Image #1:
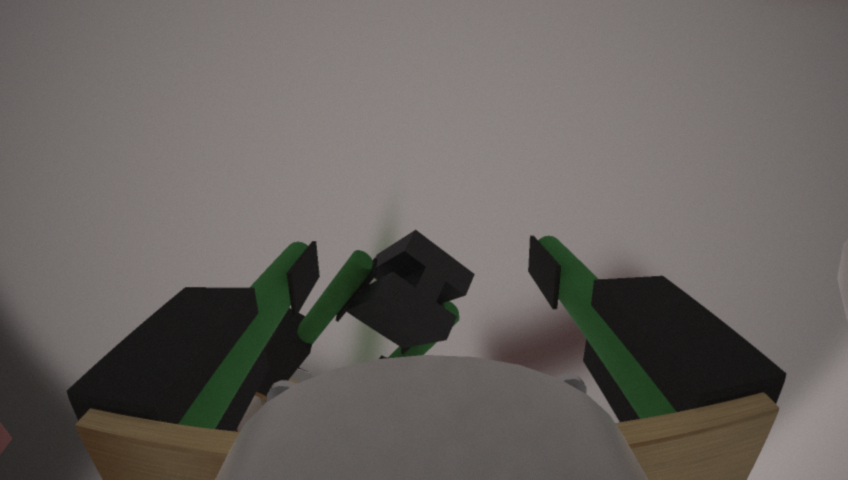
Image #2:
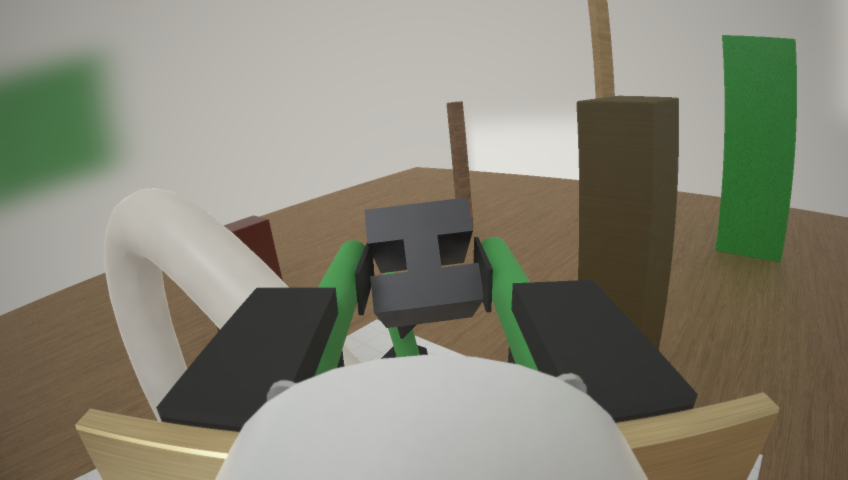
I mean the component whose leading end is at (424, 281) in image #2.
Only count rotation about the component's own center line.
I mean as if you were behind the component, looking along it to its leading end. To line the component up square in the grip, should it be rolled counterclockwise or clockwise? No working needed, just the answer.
Clockwise
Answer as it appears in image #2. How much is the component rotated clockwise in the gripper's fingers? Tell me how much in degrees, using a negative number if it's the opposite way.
-6
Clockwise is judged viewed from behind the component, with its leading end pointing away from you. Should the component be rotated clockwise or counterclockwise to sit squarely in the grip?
Clockwise
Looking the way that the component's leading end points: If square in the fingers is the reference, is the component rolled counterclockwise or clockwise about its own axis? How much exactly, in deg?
6° counterclockwise
